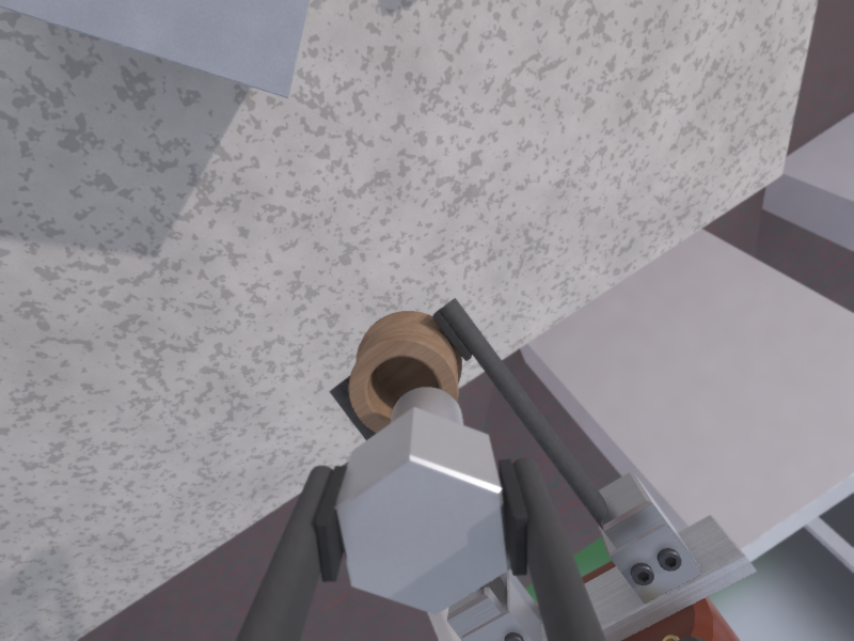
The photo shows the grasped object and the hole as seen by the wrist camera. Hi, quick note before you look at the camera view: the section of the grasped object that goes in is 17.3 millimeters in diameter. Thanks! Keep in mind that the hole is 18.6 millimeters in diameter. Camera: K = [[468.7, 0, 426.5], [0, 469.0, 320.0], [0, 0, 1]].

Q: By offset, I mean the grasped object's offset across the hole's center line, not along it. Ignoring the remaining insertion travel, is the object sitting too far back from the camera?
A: Yes.
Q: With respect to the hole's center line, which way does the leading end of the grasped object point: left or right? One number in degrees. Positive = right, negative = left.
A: -2
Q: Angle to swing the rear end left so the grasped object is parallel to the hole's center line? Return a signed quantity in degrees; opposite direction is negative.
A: 2
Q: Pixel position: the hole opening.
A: (403, 391)
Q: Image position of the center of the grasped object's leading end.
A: (426, 418)
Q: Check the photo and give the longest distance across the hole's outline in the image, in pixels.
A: 73 px
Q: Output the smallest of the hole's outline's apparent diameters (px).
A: 66 px
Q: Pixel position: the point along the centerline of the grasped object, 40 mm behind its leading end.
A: (424, 530)
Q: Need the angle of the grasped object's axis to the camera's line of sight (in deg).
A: 27 degrees
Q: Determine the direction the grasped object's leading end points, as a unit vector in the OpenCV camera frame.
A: [0.01, -0.26, 0.97]
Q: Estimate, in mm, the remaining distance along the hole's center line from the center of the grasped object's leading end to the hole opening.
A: 5.8 mm
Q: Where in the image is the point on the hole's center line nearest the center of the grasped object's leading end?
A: (401, 401)
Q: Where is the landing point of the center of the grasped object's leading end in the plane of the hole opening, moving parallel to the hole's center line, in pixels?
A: (427, 407)
